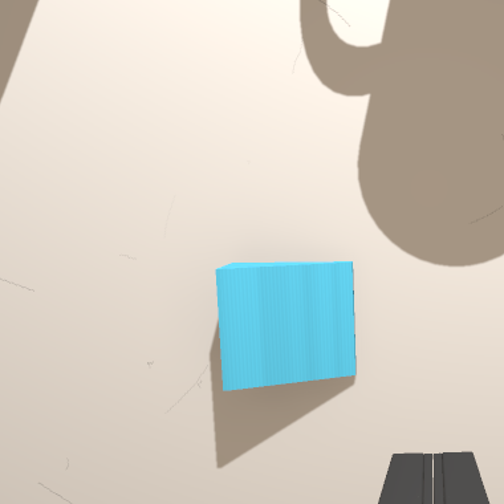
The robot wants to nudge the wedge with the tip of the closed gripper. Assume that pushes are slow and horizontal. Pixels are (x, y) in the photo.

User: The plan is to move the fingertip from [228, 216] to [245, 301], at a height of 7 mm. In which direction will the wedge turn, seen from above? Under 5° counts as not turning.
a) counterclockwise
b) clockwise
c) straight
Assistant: a
